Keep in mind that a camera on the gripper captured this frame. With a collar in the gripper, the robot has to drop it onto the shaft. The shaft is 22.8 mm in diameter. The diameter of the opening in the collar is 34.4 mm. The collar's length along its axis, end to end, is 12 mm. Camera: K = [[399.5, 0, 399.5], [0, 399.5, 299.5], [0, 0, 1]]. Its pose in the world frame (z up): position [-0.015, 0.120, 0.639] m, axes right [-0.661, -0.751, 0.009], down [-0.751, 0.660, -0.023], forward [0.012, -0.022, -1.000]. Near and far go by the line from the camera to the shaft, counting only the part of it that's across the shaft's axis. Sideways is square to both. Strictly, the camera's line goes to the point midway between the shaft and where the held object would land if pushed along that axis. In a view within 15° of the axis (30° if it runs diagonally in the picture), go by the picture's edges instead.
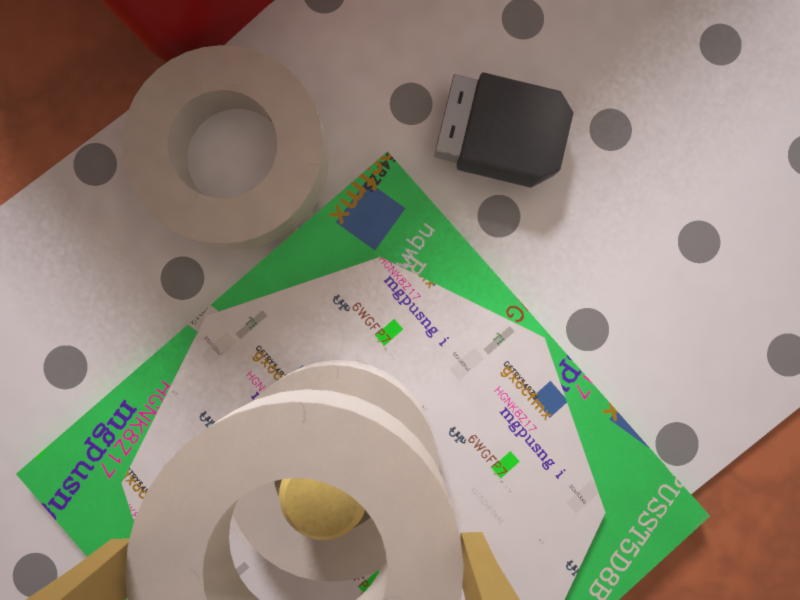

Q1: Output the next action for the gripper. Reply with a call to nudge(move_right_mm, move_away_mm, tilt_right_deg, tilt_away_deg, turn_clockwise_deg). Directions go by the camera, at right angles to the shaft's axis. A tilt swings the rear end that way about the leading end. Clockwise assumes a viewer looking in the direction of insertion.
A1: nudge(-0.3, -1.0, 0, 0, 0)

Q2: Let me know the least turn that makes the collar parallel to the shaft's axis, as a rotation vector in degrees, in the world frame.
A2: [0, 0, 0]

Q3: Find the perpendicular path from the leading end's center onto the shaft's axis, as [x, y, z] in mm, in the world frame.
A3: [0.7, -0.8, 0.0]

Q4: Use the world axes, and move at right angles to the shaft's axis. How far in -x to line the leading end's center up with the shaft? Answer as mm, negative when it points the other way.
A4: -0.7

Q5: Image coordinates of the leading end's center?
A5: x=309, y=535

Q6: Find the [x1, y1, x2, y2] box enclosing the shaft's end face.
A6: [284, 461, 359, 536]

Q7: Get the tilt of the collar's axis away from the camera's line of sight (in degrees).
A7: 31°

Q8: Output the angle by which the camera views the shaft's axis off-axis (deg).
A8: 27°

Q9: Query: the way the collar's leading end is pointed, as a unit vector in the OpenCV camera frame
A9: [-0.01, 0.02, 1.00]

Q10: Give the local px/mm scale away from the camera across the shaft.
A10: 4.0

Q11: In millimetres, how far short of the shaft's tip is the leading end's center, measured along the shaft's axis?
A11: 14.4 mm

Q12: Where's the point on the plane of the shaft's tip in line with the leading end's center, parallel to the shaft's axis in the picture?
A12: x=321, y=502

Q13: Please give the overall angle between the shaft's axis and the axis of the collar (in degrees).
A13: 0°
